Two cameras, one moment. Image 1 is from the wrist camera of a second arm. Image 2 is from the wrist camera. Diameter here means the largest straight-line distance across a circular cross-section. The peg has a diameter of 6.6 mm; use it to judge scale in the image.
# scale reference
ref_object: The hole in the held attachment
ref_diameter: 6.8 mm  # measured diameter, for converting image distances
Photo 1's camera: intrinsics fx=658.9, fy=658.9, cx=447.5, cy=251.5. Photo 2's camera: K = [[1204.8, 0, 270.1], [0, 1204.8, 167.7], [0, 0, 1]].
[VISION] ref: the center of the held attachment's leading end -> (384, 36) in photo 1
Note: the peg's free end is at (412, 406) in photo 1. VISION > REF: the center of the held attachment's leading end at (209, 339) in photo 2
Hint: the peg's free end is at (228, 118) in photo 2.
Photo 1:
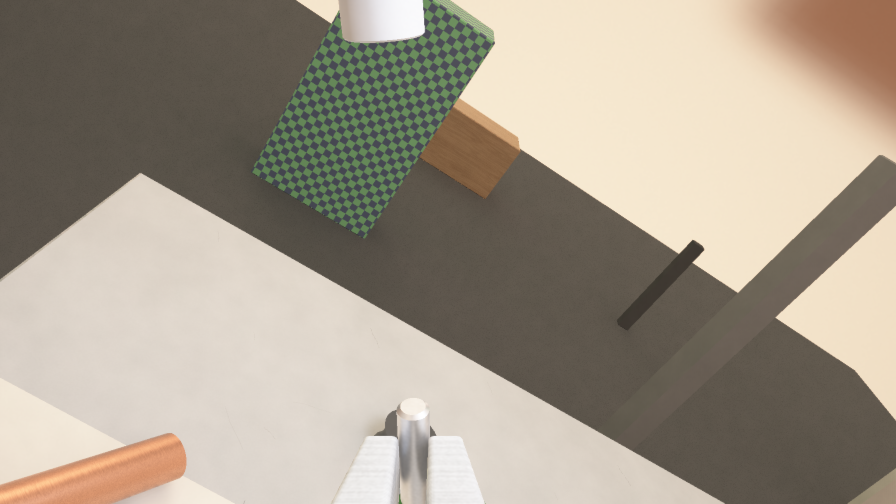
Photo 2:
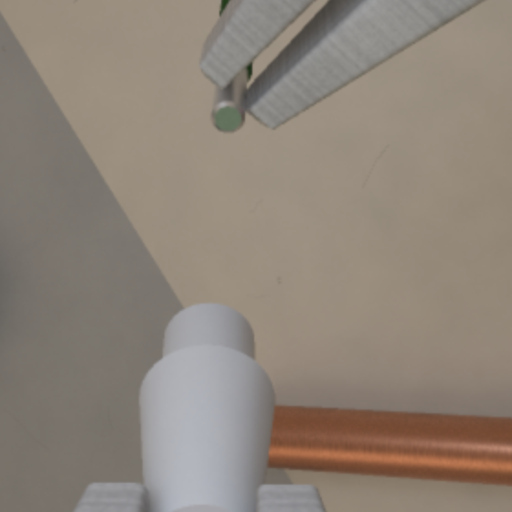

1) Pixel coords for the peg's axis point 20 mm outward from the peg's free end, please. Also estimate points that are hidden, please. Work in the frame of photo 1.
(410, 321)

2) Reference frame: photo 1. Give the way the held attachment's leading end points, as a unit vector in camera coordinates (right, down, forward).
[0.05, 0.89, 0.45]

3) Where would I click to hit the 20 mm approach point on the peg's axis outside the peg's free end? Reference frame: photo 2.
(224, 161)

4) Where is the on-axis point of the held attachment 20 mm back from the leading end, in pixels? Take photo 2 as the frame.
(206, 434)

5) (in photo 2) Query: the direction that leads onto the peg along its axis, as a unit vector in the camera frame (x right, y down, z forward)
[0.00, -0.41, 0.91]

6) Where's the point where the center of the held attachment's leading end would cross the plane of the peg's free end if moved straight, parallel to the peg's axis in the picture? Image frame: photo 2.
(226, 140)

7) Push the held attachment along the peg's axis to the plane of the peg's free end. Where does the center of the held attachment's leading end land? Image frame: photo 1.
(399, 394)

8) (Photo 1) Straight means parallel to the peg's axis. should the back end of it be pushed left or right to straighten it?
right

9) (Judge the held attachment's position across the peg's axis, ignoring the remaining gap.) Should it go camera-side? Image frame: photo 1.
Yes.

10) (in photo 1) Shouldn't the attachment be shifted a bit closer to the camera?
Yes
